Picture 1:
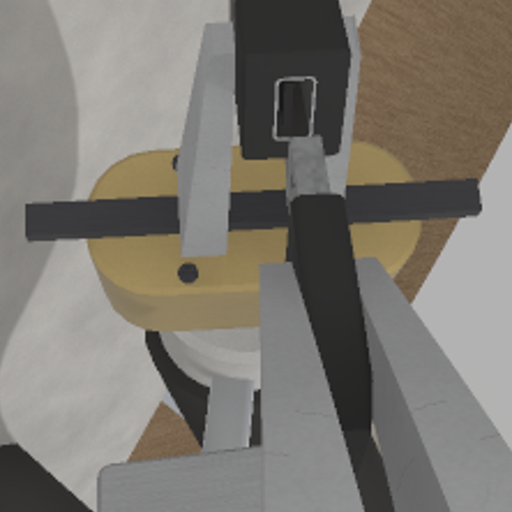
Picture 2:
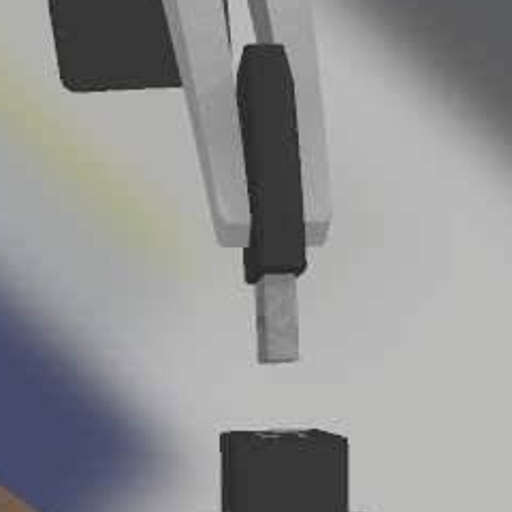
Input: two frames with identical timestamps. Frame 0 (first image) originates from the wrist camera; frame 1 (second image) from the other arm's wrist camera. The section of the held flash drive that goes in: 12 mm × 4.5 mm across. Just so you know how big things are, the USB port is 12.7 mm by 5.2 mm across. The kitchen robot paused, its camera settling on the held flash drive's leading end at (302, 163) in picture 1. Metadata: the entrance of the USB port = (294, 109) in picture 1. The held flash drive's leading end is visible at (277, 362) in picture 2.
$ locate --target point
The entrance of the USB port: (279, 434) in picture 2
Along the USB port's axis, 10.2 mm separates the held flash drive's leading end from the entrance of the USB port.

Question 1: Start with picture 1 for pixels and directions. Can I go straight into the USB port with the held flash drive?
Yes. It's lined up and straight, so guide it straight in.
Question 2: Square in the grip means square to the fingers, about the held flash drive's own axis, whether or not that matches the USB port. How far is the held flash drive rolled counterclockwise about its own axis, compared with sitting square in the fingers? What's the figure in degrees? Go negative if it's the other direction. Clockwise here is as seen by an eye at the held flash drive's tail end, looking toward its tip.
0
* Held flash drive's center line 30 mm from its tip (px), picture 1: (328, 348)
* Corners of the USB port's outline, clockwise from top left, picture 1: (278, 80), (314, 78), (309, 136), (275, 138)
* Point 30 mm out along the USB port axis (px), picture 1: (319, 279)
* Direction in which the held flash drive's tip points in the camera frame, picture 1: [0.03, -0.79, 0.62]
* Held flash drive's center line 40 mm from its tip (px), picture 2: (262, 89)
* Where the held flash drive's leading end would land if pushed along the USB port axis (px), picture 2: (279, 434)
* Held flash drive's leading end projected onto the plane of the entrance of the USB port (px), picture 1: (294, 110)
